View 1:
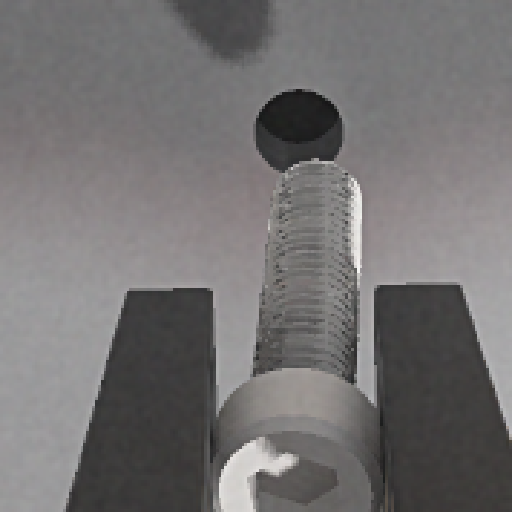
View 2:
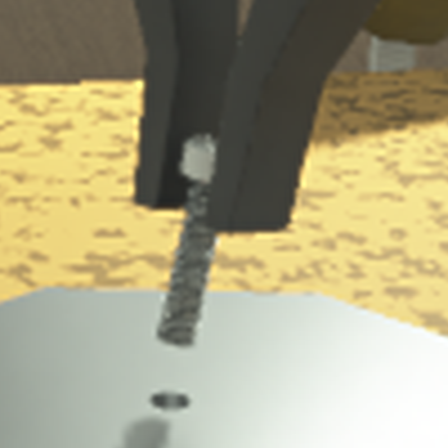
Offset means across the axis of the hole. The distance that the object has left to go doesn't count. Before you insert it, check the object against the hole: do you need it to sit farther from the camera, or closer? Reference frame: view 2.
Closer

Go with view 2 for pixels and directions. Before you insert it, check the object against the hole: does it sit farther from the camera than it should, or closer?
Farther

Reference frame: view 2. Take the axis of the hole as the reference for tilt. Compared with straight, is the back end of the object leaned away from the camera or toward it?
Away from the camera

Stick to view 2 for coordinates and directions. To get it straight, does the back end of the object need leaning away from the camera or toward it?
Toward the camera

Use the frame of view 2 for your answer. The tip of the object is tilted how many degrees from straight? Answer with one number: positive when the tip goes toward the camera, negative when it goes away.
+5.7°

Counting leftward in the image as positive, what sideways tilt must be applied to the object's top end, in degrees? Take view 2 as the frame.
10.0°

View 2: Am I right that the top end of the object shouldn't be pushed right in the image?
Yes

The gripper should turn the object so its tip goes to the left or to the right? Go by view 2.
So the tip goes to the right.
